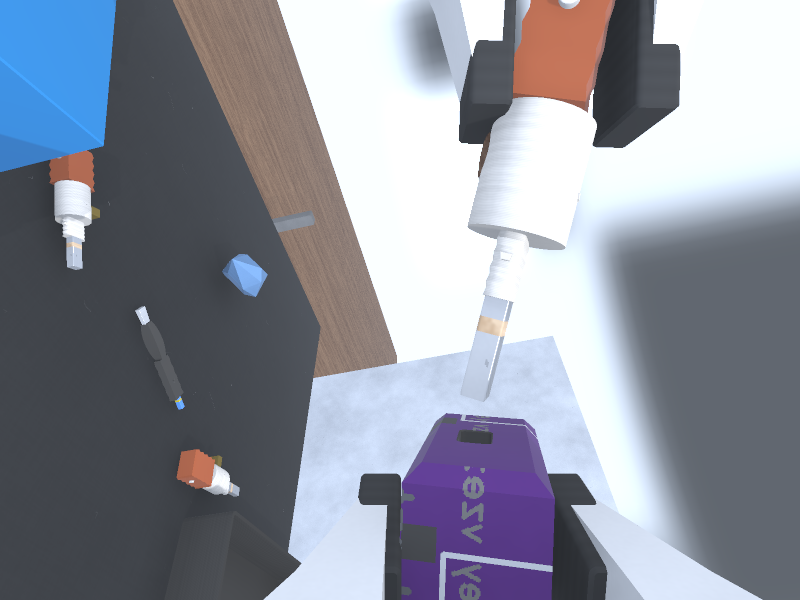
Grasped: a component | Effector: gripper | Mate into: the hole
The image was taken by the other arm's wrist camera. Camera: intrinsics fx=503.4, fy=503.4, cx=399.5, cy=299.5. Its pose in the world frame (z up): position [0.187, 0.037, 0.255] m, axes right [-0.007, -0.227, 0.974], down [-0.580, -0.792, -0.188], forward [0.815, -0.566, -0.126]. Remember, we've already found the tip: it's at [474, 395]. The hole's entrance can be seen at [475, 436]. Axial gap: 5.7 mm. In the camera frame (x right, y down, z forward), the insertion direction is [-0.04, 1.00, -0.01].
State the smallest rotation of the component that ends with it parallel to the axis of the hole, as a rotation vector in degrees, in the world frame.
[-10, 7, -1]
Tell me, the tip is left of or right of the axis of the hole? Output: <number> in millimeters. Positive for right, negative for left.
-0.3
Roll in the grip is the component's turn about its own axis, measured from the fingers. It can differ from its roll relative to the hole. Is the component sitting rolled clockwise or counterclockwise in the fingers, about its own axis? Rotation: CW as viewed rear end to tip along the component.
Clockwise
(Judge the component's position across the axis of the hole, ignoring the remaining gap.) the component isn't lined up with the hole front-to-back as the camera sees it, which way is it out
back, away from the camera
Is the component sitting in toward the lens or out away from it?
out
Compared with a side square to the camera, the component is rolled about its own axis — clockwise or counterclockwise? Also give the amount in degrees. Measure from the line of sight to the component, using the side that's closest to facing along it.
Clockwise, 6°
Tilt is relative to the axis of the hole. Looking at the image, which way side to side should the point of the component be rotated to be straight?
Right
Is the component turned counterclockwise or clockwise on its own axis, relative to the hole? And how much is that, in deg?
Clockwise, 6°
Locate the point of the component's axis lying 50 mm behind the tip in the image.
[548, 109]
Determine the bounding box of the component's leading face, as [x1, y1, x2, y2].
[459, 389, 489, 402]
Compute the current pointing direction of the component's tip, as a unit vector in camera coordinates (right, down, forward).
[-0.24, 0.97, 0.03]
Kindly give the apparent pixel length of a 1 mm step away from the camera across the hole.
1.6
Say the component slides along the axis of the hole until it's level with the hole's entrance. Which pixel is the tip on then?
[473, 429]
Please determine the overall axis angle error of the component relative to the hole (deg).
12°
